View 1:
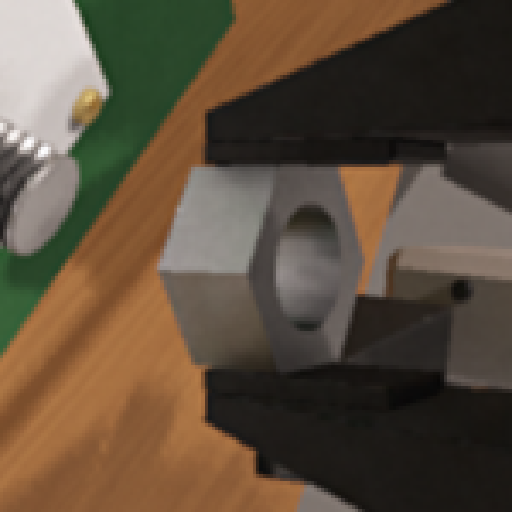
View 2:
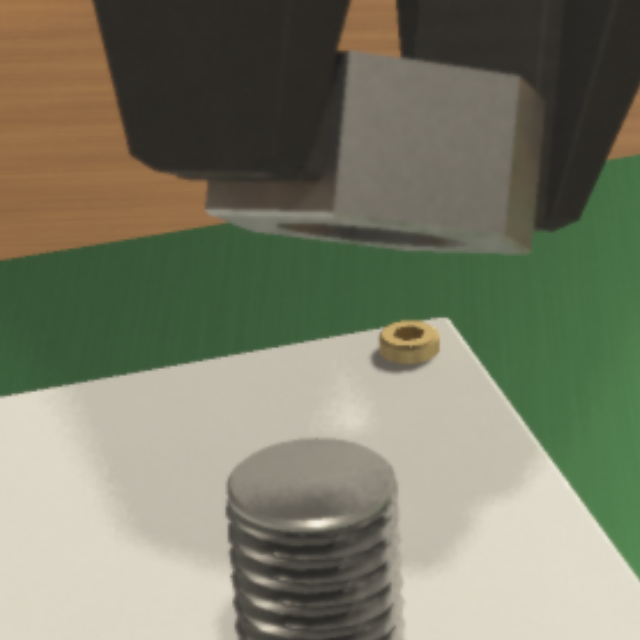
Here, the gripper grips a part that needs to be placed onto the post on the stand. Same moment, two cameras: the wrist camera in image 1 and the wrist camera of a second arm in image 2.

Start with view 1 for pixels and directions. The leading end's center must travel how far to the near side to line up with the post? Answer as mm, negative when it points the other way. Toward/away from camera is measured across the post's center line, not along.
+3.0
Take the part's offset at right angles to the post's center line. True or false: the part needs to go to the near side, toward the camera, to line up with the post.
True
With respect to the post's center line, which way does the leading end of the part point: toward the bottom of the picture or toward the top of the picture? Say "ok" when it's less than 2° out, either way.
Down
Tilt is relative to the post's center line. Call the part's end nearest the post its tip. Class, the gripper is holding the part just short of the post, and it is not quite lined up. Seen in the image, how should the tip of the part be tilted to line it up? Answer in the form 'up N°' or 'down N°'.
up 22°
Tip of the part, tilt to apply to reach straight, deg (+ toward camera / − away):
23°
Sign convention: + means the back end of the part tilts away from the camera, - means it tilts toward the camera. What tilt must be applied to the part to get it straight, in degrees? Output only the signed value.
+23
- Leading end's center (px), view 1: [223, 264]
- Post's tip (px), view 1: [46, 207]
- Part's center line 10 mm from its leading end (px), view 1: [309, 267]
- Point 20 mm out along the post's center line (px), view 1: [209, 302]
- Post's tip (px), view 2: [310, 478]
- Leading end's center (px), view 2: [371, 235]
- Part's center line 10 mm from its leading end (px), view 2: [386, 81]
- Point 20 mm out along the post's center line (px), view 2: [293, 213]
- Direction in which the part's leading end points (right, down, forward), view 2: [-0.09, 1.00, -0.02]
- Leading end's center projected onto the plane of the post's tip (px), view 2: [383, 480]
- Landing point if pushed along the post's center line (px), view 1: [75, 180]
